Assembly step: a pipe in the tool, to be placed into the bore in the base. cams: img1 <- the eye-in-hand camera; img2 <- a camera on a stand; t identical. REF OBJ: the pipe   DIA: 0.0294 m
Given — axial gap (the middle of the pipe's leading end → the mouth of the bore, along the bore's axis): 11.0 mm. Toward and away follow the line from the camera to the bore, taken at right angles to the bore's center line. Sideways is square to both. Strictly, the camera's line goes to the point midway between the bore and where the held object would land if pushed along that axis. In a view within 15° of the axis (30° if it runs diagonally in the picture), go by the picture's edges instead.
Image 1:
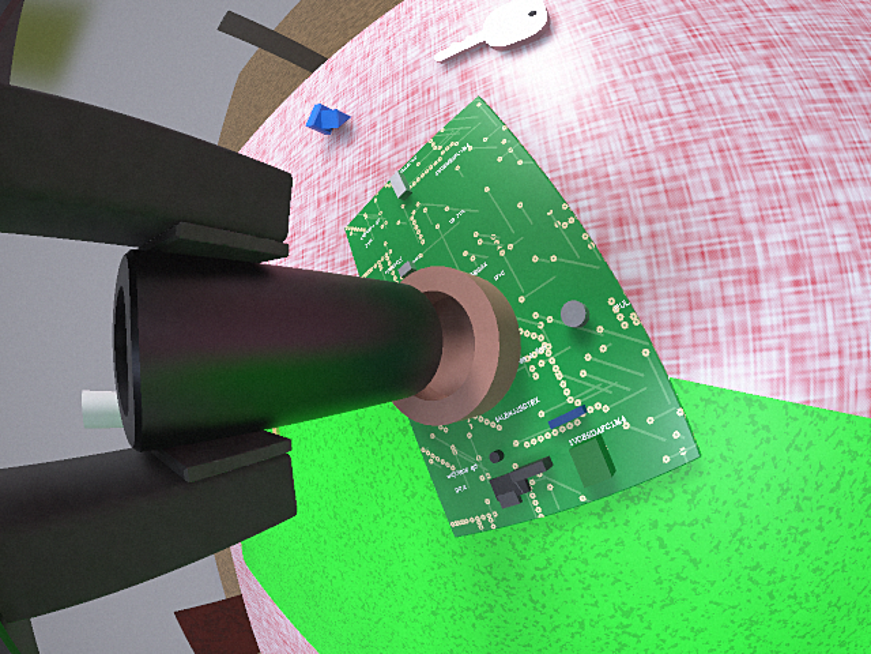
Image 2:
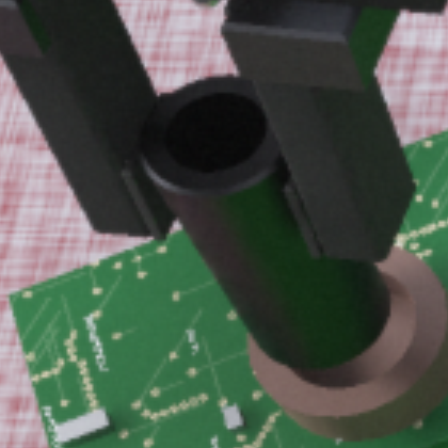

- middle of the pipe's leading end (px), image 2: (321, 312)
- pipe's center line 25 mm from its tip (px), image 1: (314, 344)
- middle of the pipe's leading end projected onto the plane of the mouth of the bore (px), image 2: (341, 335)
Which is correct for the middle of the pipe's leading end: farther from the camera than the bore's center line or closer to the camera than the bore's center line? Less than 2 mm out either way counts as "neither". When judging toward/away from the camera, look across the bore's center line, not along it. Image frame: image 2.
neither
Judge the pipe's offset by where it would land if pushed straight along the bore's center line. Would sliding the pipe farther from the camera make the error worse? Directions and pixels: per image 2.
No
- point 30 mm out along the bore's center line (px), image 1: (337, 342)
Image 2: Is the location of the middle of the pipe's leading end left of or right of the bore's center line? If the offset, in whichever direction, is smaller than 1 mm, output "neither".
left
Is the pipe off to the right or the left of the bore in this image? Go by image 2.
The left
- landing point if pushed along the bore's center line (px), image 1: (422, 342)
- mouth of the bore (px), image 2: (347, 327)
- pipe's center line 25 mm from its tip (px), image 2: (282, 245)
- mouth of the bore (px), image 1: (428, 345)
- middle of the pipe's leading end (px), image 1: (393, 340)
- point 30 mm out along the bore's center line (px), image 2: (291, 259)
